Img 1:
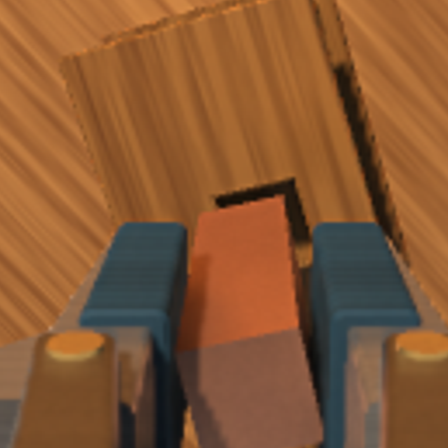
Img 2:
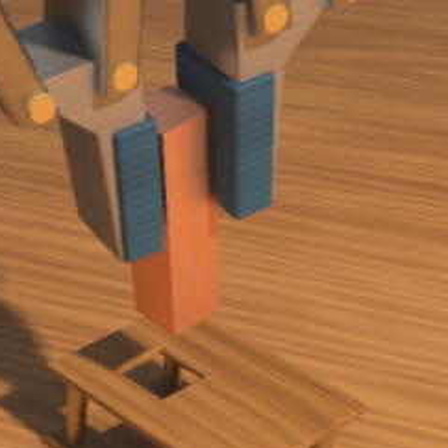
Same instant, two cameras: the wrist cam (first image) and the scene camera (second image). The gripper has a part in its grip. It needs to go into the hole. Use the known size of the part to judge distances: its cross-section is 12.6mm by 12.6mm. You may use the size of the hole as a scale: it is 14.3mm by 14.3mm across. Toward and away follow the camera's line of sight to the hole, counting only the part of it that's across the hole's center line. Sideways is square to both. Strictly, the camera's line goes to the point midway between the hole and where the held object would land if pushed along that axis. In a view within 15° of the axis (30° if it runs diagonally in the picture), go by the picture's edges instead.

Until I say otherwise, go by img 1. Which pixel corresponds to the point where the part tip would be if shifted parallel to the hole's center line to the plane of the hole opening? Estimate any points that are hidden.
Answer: [275, 199]
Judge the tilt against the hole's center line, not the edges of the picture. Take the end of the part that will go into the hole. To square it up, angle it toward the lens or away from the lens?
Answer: Toward the lens
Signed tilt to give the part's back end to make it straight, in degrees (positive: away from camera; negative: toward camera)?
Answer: +8°
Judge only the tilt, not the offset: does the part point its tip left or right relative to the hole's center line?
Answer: Left
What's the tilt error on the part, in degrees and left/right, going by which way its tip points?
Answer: 9° left
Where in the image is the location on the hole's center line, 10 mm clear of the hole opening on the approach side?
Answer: [253, 251]
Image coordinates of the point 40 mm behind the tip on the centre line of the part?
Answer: [250, 358]
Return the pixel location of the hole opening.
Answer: [265, 230]
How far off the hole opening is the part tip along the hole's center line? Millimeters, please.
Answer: 20.7 mm
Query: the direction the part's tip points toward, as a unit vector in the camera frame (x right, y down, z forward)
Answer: [0.00, -0.21, 0.98]
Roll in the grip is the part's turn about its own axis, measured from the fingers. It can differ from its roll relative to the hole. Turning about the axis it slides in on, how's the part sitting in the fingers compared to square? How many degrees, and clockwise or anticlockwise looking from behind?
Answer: 13 degrees anticlockwise
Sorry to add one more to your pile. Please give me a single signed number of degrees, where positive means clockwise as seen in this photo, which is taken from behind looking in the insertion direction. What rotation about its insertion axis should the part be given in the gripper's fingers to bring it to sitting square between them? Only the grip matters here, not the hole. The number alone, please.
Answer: 13
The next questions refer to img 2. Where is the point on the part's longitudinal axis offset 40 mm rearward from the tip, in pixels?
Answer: [168, 151]
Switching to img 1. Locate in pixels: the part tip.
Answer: [250, 244]
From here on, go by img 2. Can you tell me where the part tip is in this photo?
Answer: [177, 309]
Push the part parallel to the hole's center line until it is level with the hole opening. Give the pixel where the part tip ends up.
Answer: [167, 386]
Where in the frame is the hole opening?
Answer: [161, 371]
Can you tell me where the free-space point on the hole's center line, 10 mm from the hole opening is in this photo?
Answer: [166, 336]
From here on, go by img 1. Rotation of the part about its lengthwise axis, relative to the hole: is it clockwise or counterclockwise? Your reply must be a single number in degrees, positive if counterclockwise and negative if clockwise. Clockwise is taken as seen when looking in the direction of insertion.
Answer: -4
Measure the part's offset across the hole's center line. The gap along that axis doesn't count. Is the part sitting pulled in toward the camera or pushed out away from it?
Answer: Pulled in toward the camera, 5.7 mm.
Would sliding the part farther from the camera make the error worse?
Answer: No
